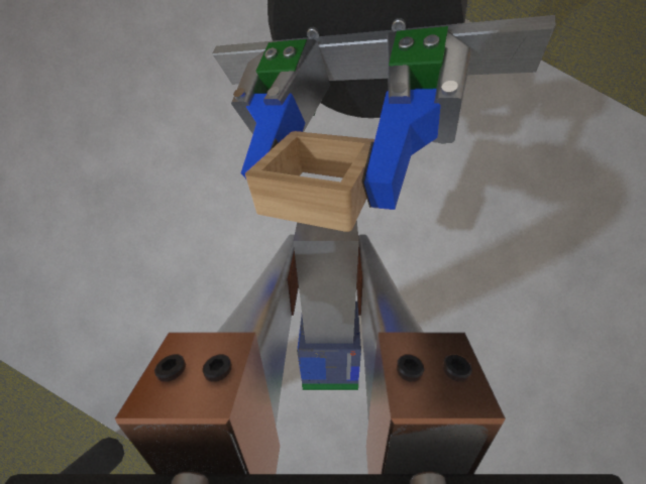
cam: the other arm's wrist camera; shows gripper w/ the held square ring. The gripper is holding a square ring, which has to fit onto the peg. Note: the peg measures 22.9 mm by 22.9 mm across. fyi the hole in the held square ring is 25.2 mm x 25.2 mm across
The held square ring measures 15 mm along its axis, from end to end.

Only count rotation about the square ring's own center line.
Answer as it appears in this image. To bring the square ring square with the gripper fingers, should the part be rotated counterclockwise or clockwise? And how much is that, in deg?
Counterclockwise, 1 deg

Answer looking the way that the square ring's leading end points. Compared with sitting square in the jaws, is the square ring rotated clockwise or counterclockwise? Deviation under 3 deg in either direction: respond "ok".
ok
